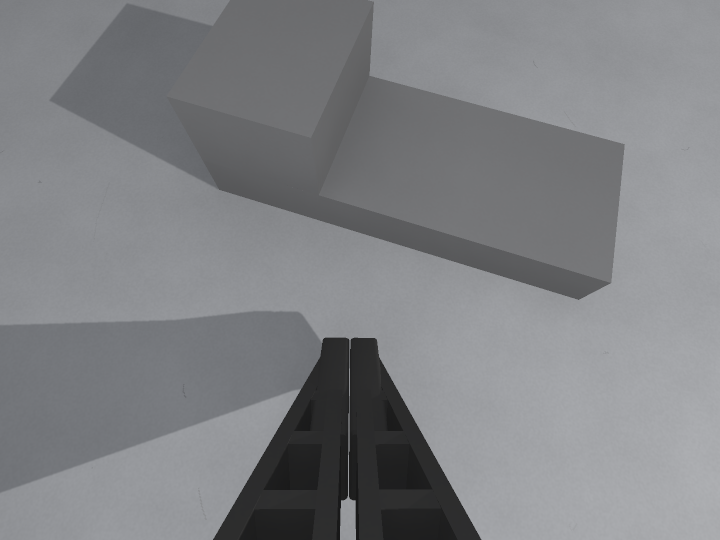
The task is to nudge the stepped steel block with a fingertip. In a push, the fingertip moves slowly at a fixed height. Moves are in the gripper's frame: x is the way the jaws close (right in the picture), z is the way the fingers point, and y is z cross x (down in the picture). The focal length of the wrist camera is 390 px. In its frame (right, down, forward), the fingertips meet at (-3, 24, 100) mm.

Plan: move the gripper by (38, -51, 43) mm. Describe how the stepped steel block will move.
It slides, and turns counterclockwise by about 35° (seen from above).

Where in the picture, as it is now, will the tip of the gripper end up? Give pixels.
(472, 152)

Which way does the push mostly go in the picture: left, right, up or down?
up

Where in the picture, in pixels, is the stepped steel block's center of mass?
(377, 143)

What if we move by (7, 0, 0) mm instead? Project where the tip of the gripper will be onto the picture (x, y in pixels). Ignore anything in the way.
(375, 365)
